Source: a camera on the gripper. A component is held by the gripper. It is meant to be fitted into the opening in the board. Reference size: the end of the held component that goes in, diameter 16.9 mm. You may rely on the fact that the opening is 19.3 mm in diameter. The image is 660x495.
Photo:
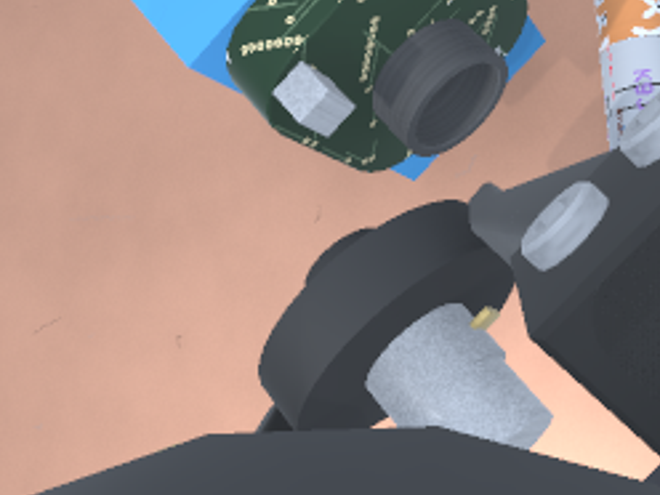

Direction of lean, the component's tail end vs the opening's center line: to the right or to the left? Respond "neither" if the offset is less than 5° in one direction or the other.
neither
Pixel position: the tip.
(344, 262)
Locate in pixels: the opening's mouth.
(459, 107)
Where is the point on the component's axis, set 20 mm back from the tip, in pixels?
(417, 347)
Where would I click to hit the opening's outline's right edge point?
(497, 72)
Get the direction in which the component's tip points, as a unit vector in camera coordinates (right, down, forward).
[-0.65, -0.65, 0.40]
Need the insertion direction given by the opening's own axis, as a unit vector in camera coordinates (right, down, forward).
[-0.65, -0.67, 0.37]
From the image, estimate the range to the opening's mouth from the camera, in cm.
14.3 cm
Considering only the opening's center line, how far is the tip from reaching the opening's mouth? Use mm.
9.2 mm
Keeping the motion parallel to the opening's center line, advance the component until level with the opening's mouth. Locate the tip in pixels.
(314, 225)
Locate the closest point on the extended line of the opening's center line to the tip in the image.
(492, 139)
